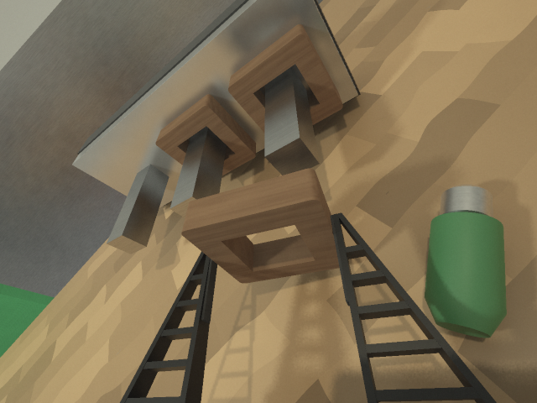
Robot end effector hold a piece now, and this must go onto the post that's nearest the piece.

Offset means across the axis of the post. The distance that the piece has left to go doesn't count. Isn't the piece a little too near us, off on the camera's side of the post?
No
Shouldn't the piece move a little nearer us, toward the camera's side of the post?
Yes
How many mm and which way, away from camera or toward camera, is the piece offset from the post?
9.2 mm away from the camera.
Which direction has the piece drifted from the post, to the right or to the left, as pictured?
It has drifted to the left.
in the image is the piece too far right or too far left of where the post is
too far left
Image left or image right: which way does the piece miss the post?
Image left
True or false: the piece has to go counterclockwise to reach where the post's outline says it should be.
True.
